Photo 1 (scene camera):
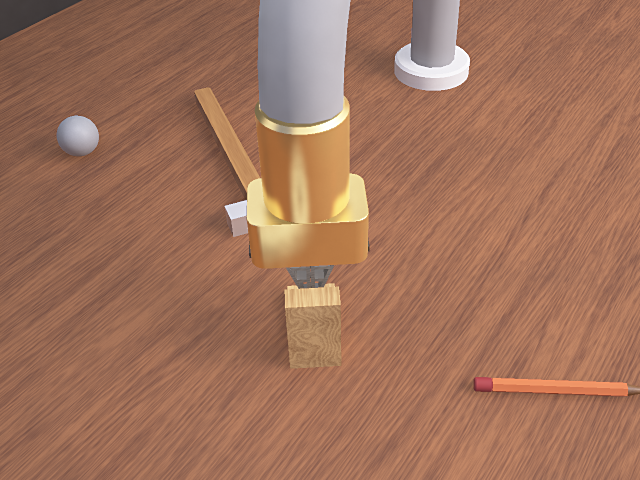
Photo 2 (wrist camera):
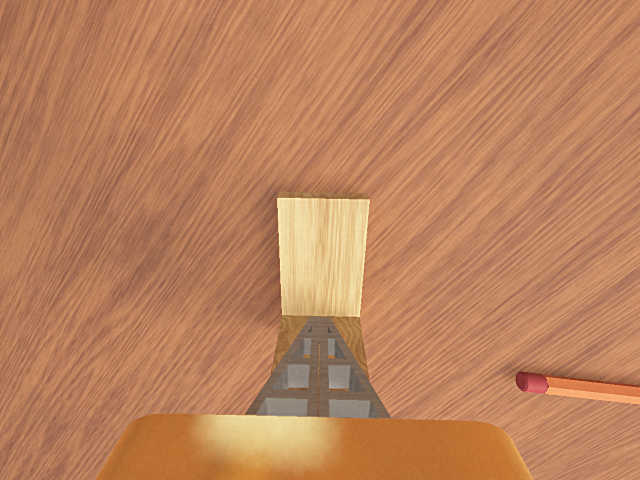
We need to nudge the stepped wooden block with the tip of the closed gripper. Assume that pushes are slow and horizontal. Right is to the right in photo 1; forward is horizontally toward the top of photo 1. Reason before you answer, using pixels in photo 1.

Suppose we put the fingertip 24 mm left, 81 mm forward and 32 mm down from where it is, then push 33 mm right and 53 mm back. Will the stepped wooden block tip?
Center of mass: [313, 324]
Path: [287, 258] to [324, 301]
The push is 5 mm up, and the edge of the base is 22 mm past the center of mass.
Tipping takes table friction over about 4.4, and most tables have less.
Answer: No
